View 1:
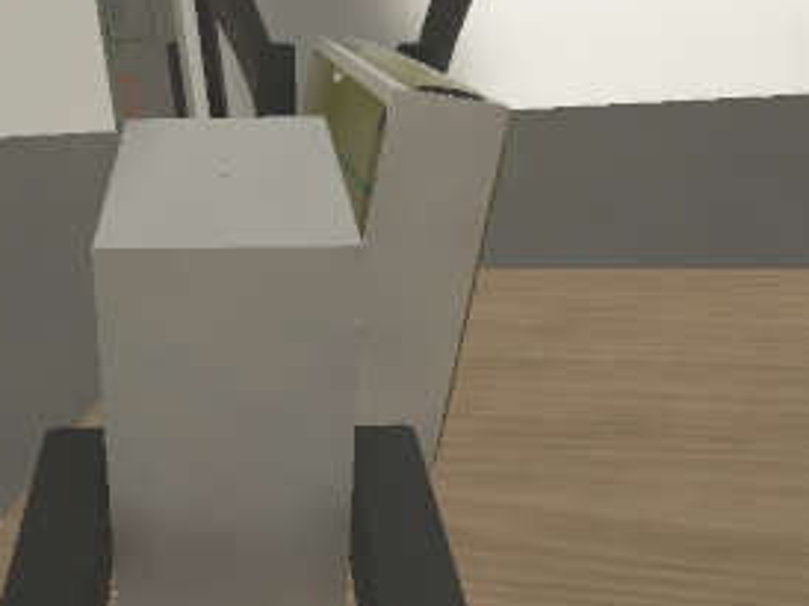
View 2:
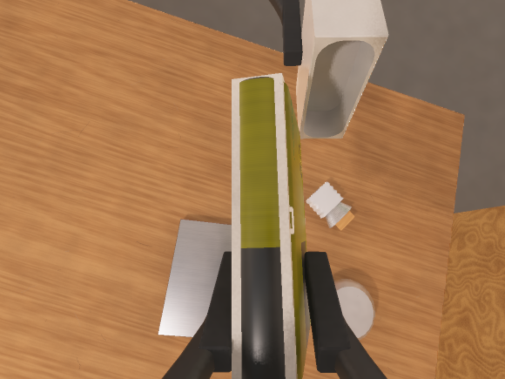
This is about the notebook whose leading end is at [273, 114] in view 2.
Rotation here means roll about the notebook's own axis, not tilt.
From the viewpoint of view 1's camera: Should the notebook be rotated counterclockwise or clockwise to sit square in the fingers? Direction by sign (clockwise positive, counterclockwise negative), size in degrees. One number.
-10

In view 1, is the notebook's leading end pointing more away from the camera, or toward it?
Toward

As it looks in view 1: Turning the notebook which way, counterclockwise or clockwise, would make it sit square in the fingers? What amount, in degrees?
Counterclockwise, 10°

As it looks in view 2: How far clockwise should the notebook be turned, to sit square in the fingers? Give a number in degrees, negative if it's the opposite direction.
+10

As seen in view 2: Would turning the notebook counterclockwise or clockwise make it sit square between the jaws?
Clockwise
